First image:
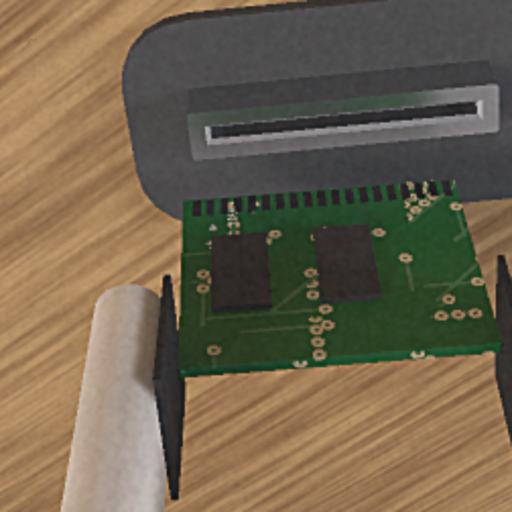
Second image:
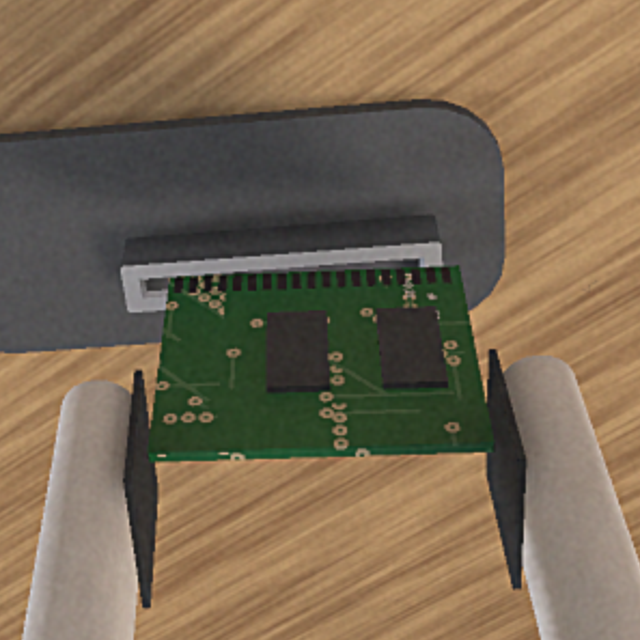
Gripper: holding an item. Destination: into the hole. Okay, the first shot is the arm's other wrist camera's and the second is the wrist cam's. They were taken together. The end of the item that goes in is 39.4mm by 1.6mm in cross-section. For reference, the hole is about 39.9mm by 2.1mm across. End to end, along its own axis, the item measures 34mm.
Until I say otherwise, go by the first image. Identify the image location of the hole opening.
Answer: (343, 122)

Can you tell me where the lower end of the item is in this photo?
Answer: (318, 193)

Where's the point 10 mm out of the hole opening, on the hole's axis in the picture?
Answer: (348, 162)

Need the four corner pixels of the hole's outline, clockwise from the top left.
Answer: (209, 129), (477, 104), (477, 116), (211, 141)

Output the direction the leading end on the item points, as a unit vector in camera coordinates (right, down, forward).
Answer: [-0.03, -0.46, 0.89]

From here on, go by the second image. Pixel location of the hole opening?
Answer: (282, 278)

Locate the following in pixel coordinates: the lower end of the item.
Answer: (313, 274)

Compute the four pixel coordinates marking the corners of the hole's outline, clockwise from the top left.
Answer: (144, 282), (420, 261), (420, 273), (146, 294)

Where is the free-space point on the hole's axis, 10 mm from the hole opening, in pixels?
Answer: (283, 322)

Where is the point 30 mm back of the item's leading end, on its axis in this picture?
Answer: (318, 431)

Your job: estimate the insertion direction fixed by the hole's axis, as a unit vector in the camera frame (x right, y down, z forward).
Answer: [0.01, -0.47, 0.88]

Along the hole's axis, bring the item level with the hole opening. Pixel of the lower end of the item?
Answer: (311, 240)

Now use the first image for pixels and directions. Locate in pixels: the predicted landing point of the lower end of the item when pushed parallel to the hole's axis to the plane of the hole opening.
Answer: (315, 160)

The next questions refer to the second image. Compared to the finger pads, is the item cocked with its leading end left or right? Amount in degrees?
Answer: Right, 2 deg

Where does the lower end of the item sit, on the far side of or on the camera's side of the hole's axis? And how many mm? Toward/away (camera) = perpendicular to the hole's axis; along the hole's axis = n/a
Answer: Camera's side, 6.5 mm

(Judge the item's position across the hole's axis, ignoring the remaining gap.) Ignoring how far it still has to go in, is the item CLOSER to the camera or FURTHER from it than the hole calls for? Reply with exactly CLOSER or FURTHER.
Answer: CLOSER

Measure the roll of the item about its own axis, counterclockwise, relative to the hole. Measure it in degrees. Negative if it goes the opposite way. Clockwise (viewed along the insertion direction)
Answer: -2

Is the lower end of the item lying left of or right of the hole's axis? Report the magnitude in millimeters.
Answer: Right, 4.4 mm

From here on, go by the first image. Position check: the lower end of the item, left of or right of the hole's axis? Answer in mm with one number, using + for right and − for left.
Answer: -4.8

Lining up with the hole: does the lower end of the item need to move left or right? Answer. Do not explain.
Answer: Right

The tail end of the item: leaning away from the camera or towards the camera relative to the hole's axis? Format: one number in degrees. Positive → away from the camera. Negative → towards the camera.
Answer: 0
